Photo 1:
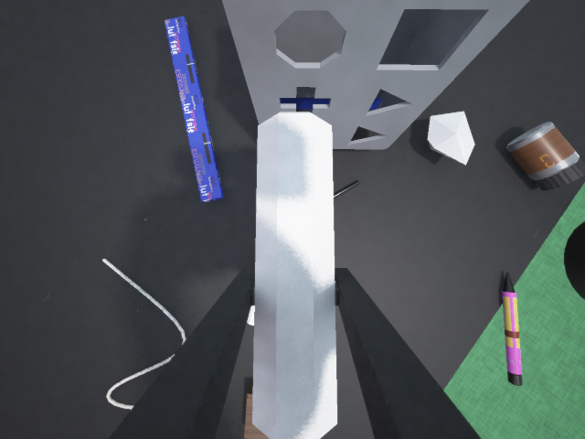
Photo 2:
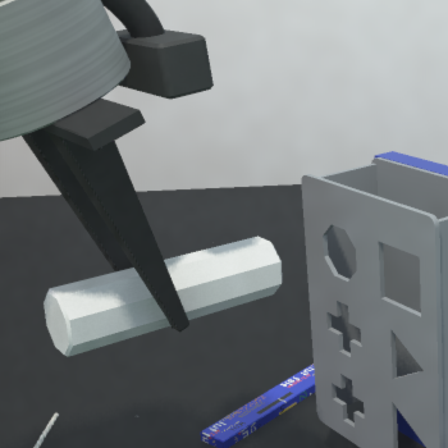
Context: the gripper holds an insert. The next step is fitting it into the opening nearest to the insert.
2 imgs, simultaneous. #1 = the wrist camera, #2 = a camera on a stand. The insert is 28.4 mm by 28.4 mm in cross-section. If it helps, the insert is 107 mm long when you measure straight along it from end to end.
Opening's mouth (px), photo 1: (309, 43)
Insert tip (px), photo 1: (294, 130)
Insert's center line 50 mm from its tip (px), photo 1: (294, 253)
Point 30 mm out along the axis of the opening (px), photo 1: (309, 109)
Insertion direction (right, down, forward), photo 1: [0.01, -1.00, 0.09]
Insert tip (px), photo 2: (267, 264)
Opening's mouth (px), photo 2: (339, 253)
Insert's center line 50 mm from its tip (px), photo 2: (177, 289)
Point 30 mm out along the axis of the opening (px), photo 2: (292, 267)
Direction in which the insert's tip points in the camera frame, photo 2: [0.75, -0.20, 0.64]
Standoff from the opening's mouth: 40.9 mm
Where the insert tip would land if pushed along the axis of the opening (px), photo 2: (332, 245)
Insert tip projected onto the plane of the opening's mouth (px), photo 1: (295, 37)
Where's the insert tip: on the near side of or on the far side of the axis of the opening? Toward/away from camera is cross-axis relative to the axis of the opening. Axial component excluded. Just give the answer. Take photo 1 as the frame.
Near side
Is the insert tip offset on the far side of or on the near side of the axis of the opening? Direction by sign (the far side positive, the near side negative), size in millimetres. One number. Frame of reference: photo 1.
-3.1
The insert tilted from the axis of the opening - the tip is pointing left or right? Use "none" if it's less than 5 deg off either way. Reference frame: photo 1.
none
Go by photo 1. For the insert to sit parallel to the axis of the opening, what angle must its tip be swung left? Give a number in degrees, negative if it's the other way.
-1
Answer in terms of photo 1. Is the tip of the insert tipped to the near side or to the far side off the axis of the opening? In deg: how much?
Far side, 2 deg
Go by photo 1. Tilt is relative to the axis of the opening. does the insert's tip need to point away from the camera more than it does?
no
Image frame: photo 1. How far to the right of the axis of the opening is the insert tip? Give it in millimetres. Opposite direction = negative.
-5.9
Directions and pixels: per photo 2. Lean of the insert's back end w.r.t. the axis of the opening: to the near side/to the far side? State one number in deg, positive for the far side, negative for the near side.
-1
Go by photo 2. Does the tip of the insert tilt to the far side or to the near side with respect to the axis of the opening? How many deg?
Far side, 1 deg
